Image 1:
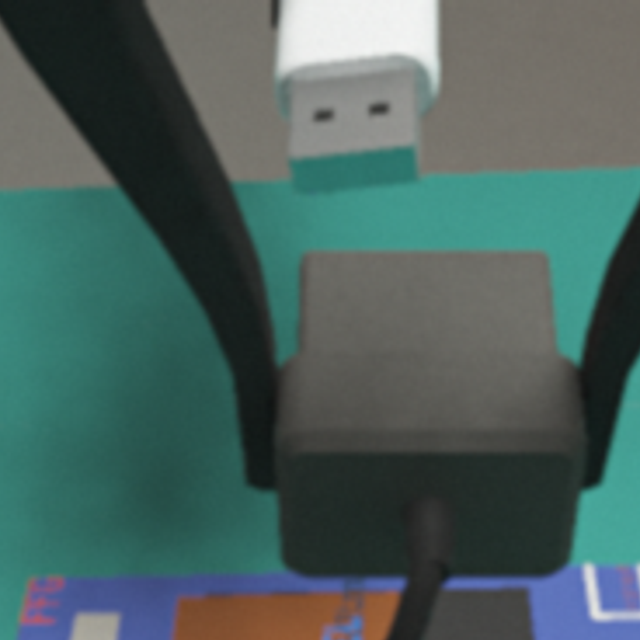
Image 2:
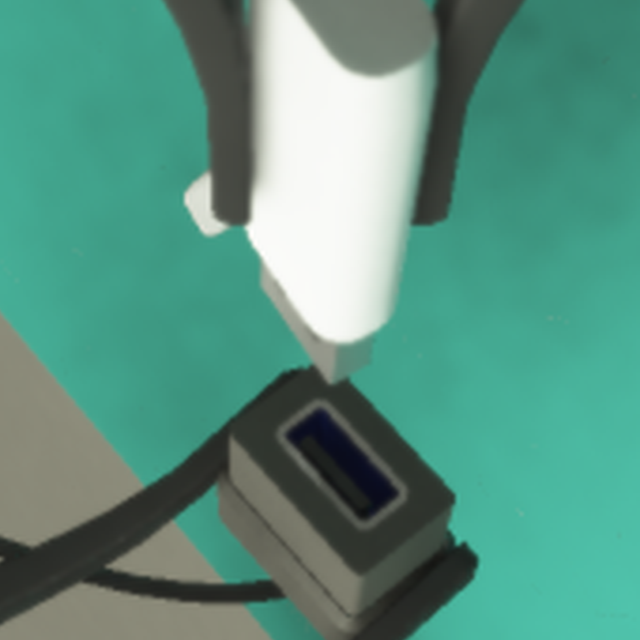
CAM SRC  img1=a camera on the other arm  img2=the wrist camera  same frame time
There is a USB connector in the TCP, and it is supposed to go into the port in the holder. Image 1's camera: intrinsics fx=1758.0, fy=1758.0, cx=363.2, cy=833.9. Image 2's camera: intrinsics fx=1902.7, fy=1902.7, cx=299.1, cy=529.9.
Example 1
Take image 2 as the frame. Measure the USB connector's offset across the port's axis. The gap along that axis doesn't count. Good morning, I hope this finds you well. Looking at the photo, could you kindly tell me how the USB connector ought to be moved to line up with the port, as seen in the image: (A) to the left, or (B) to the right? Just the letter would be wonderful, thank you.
B
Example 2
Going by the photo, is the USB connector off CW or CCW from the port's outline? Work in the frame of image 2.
It's off 8° CW.
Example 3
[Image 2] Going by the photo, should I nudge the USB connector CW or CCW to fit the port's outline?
Nudge it 8° CCW.
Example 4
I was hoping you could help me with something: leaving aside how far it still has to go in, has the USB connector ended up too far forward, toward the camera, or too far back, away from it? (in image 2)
back
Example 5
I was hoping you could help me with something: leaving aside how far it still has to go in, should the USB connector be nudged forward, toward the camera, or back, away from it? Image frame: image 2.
forward
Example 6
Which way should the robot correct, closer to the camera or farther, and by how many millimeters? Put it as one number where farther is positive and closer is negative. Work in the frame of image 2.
-4.8 mm
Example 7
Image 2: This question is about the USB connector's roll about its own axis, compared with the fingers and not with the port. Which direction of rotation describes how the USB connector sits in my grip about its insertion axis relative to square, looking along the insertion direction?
Counterclockwise
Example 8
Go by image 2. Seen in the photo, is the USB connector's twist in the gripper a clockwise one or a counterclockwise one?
It's a counterclockwise twist.
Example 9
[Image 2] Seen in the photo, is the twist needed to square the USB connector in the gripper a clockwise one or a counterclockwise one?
It's a clockwise twist.
